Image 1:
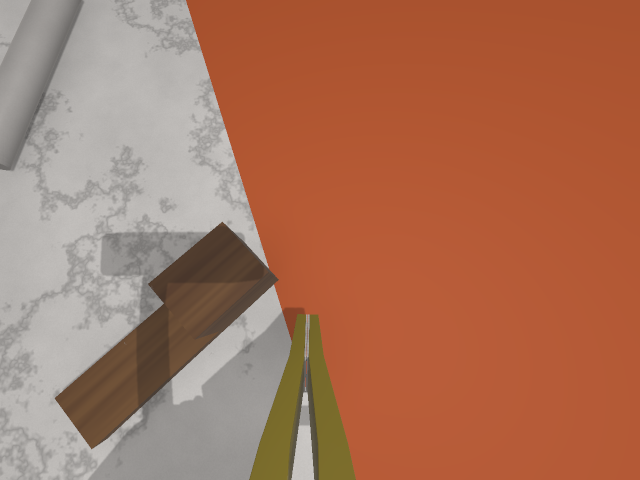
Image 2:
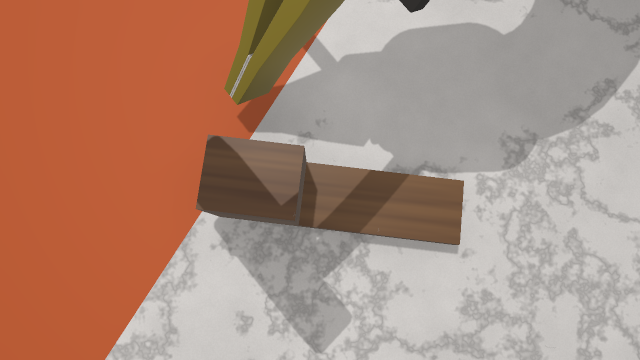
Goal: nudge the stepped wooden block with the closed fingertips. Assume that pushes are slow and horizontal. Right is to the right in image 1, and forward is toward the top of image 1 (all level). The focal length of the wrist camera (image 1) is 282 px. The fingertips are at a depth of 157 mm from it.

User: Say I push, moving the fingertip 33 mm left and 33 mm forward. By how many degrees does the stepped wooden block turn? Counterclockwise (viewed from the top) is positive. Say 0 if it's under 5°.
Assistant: 18
